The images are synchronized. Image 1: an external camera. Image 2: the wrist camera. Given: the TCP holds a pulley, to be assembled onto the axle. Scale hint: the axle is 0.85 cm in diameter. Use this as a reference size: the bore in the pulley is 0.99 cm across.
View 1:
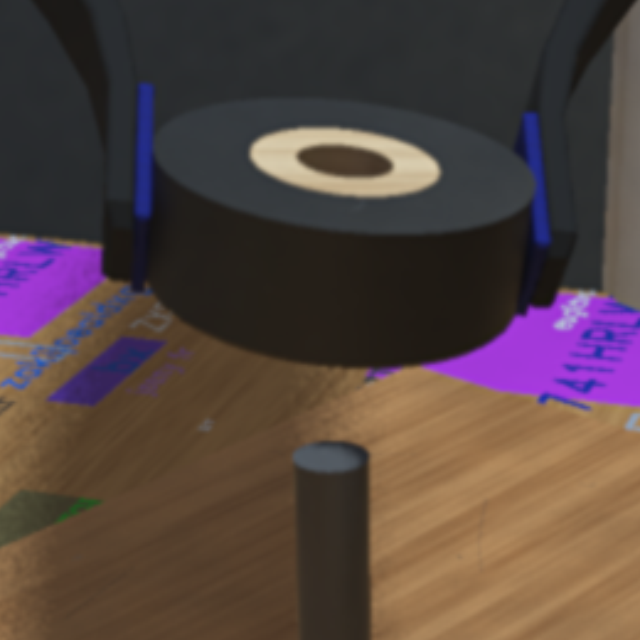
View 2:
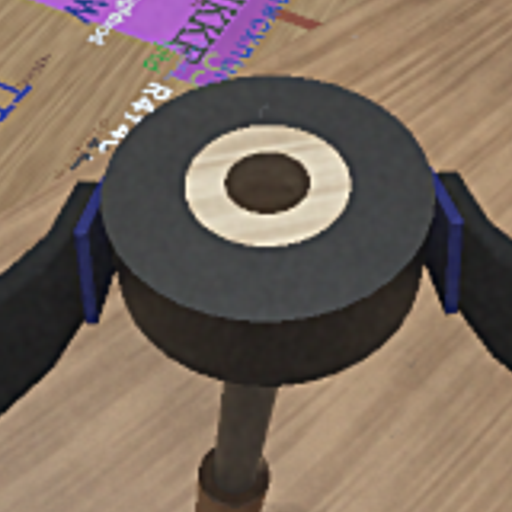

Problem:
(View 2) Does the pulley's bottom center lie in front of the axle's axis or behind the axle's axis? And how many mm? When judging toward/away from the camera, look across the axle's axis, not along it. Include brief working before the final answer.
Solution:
View 2: bottom at (269, 258), axle at (257, 350)
View 1: bottom at (330, 292), axle at (331, 455)
Let g be the gap along the axis, d the offset away from view 2's camera, and s the offset to the right in view 2
s ≈ -0.5 mm
In view 2 it looks 11.7 mm out along the axis: 0.48 g + 0.87 d = 11.7
In view 1 it looks 16.7 mm out along the axis: 0.92 g - 0.4 d + 0.04 s = 16.7
Solving: g = 19.4 mm, d = 2.8 mm
=> 2.8 mm behind
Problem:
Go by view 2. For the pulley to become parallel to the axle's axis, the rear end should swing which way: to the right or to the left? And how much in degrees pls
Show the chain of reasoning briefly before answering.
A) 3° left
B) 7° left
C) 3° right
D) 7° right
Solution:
Bottom at (269, 258)
10 mm back along its center line: (268, 205)
If it were straight, that would be at (278, 209)
The difference has a component of 10.5 px to the left
At about 8.52 px/mm, that's 10.5 / 8.52 = 1.2 mm
Its rear end leans asin(1.2 / 10) = 7° that way, so its bottom points to the right
=> D
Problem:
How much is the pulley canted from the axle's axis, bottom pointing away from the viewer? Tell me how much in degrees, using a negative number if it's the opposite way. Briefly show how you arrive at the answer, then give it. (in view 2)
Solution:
If it were straight, the pulley would be seen about 35° from end-on
It's seen about 38° from end-on
Its rear end leans 38 - 35 = 3° away from the viewer, so its bottom points toward the viewer
=> -3
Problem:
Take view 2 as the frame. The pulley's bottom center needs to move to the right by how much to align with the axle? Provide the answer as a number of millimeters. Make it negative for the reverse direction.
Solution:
0.5
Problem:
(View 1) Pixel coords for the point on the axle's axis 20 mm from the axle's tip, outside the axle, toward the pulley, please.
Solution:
(327, 279)
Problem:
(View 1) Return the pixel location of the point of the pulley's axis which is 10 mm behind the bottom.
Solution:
(340, 199)
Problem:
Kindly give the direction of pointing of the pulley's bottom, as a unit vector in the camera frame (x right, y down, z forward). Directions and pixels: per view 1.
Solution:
[-0.10, 0.82, 0.56]
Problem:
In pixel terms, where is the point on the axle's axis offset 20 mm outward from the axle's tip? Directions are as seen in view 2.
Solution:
(270, 273)
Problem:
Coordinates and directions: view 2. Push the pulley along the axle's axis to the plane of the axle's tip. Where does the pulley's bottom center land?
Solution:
(256, 334)
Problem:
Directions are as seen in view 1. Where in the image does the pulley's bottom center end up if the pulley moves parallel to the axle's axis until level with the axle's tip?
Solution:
(333, 465)
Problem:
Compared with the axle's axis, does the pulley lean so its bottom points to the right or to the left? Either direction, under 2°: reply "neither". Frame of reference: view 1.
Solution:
Left
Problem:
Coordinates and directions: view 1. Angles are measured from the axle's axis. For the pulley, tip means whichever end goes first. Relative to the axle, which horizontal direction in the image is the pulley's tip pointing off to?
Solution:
Left
